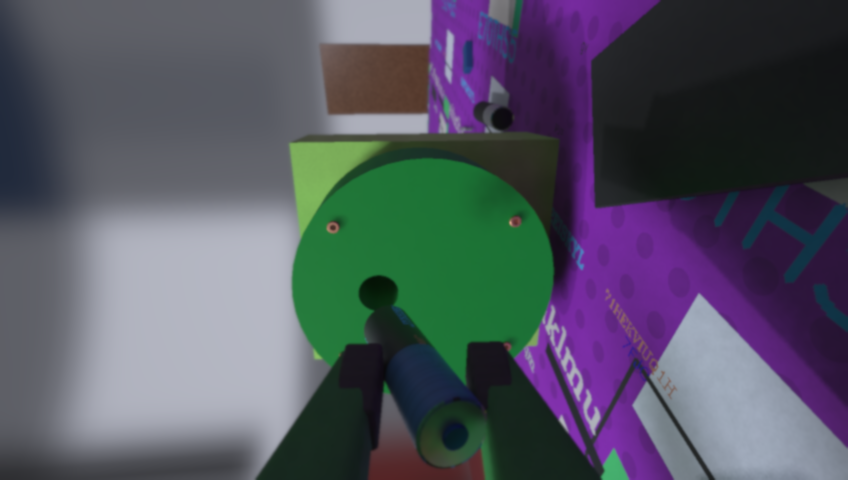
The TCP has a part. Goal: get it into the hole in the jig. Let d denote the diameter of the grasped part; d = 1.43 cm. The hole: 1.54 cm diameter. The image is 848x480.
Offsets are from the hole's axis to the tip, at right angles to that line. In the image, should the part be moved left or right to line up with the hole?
Left
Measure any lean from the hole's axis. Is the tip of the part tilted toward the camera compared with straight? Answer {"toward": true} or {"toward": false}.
{"toward": false}
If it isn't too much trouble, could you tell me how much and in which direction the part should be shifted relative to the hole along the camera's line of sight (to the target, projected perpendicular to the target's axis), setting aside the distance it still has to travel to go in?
5.6 mm away from the camera
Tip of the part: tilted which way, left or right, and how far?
13° to the left
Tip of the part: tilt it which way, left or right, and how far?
13° to the right
